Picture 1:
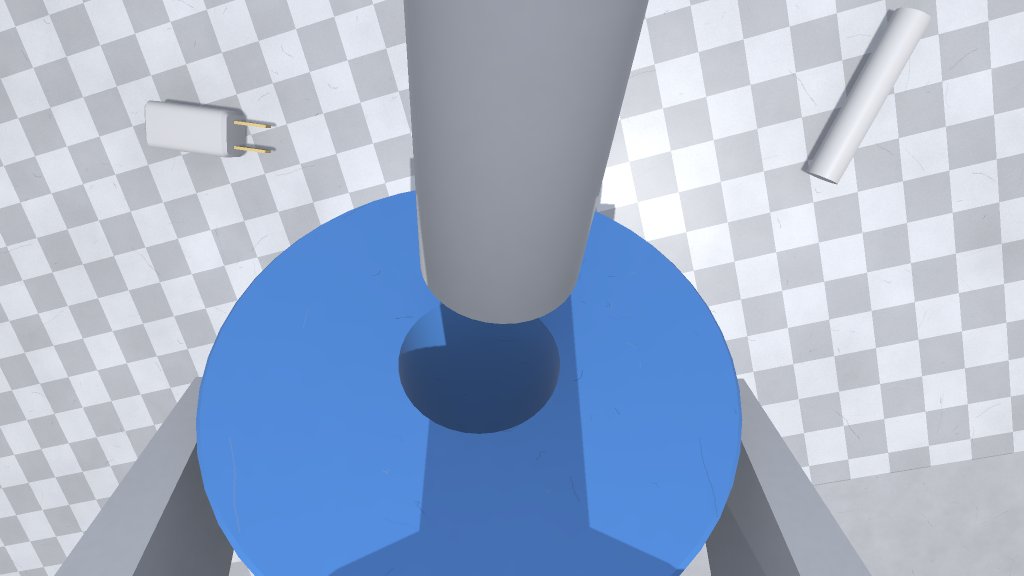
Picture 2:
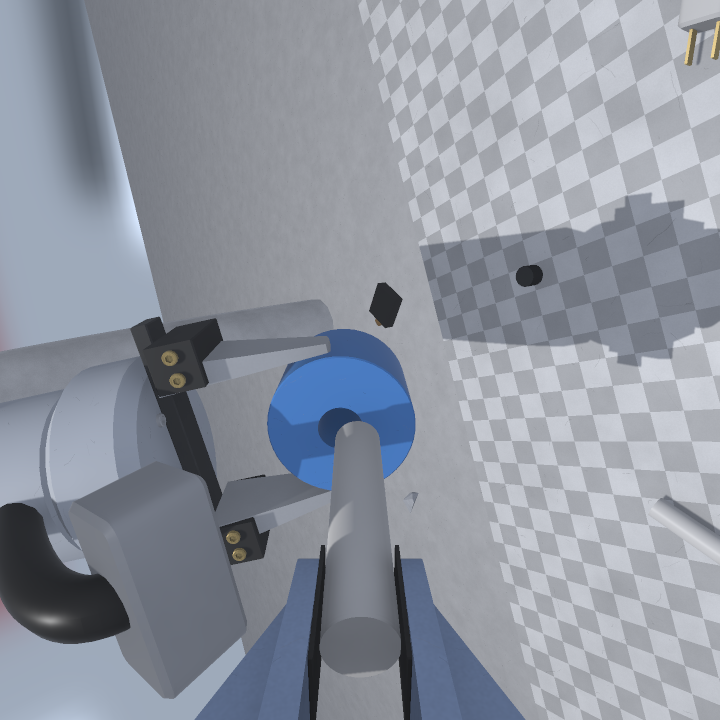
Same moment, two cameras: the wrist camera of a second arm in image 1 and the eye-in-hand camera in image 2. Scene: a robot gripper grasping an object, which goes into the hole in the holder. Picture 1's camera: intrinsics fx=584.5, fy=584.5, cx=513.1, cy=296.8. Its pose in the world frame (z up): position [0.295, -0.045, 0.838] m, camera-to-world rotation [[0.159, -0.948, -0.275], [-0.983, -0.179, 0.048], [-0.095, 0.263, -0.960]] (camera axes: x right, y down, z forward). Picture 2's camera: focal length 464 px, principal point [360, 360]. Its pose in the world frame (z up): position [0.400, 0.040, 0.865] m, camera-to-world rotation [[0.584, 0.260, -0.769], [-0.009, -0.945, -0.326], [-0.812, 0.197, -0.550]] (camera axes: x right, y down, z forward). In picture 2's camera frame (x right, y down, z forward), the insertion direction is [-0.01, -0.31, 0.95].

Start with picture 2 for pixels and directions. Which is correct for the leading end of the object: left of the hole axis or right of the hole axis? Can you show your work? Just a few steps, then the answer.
Tip at [357, 441], hole at [340, 428]
Gap along the axis ≈ 8.7 mm
Pushed straight in, it lands at [357, 429]
Its miss has a component of 17.0 px right
Scale that way ≈ 2.73 px/mm
Offset = 17.0 / 2.73 = 6.2 mm
=> right
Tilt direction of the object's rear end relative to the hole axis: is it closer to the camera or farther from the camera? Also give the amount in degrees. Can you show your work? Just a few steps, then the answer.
Tip at [357, 441]
50 mm back along its center line: [359, 541]
If it were straight, that would be at [357, 536]
The difference has a component of 4.5 px farther from the camera
At about 3.38 px/mm, that's 4.5 / 3.38 = 1.3 mm
Its rear end leans asin(1.3 / 50) = 1° that way, so its tip points closer to the camera
=> farther, 1°
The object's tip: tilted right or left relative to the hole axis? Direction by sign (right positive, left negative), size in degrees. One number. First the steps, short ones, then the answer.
Tip at [357, 441]
50 mm back along its center line: [359, 541]
If it were straight, that would be at [357, 536]
The difference has a component of 1.7 px right
At about 4.05 px/mm, that's 1.7 / 4.05 = 0.4 mm
Its rear end leans asin(0.4 / 50) = 0° that way
=> 0
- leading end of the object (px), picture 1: [500, 259]
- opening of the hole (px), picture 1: [479, 359]
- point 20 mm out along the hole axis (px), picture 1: [482, 217]
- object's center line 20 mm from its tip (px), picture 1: [518, 70]
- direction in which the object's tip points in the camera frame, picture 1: [-0.08, 0.62, 0.78]
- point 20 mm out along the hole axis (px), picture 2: [338, 455]
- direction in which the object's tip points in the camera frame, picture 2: [-0.01, -0.33, 0.94]
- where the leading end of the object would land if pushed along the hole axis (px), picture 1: [497, 313]
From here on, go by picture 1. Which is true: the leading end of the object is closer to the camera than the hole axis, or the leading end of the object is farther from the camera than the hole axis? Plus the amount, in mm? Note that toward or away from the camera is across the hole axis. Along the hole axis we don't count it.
farther, 6.0 mm
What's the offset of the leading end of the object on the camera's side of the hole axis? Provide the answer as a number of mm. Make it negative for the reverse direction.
-6.0
